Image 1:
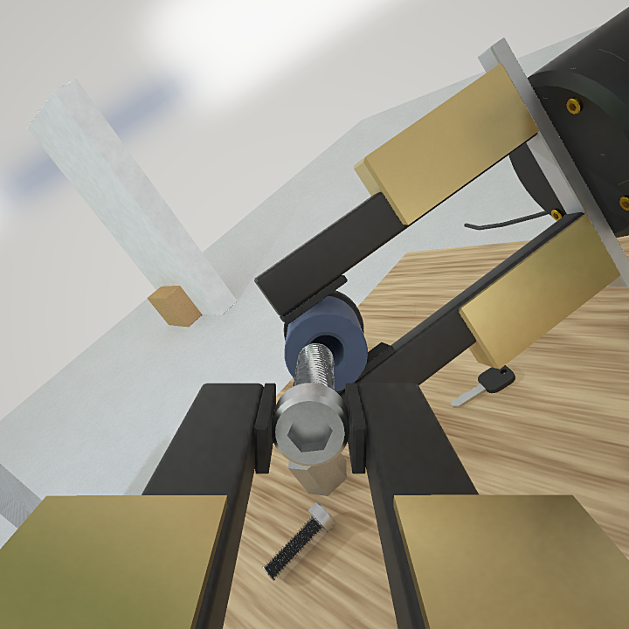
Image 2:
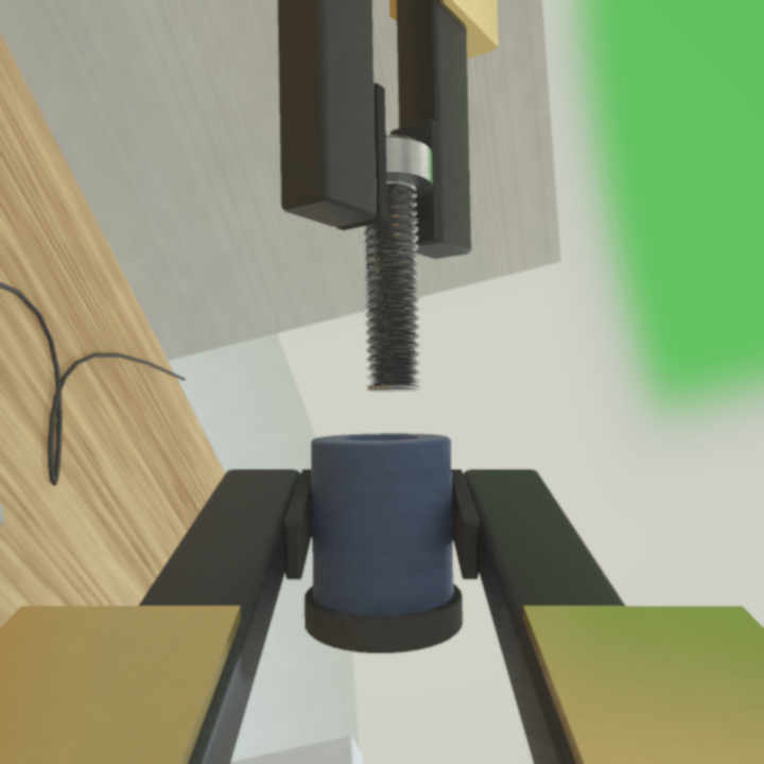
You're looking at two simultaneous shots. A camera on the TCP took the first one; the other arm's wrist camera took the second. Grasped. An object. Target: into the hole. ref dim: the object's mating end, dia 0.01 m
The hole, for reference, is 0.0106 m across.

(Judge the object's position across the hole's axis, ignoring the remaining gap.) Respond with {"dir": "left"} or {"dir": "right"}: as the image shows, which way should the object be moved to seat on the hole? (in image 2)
{"dir": "left"}
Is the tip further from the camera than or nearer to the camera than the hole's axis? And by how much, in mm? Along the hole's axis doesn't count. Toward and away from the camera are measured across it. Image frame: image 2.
further, 2.0 mm
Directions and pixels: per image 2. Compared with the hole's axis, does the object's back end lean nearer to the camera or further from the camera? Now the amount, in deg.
further, 3°
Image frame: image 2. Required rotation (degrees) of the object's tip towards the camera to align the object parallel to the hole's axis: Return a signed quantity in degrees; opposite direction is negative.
-3
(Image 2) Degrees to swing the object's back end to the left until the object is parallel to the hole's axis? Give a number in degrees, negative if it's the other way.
0
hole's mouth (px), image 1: [326, 353]
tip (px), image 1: [315, 359]
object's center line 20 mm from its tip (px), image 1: [313, 387]
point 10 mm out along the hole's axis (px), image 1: [327, 364]
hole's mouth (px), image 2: [380, 437]
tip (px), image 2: [393, 390]
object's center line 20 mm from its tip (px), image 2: [391, 278]
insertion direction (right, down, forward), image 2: [0.01, 1.00, -0.01]
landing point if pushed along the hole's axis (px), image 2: [394, 436]
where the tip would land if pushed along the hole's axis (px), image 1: [315, 351]
